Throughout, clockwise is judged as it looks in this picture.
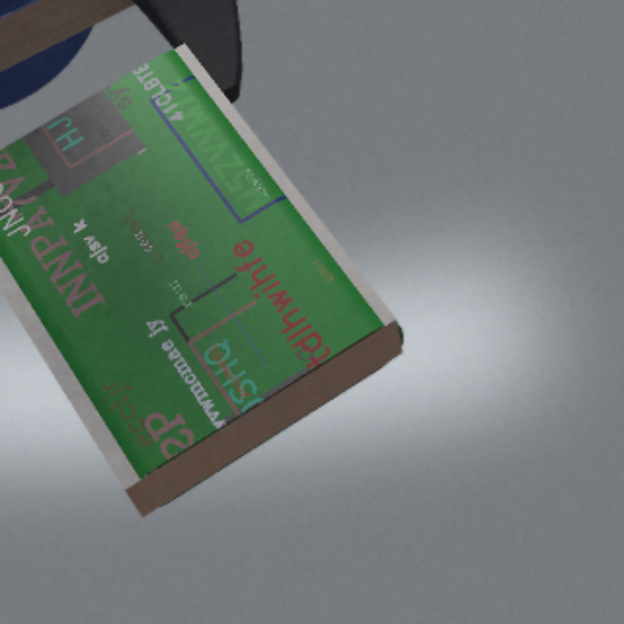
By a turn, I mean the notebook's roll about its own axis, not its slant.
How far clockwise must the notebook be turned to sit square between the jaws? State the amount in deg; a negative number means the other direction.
6
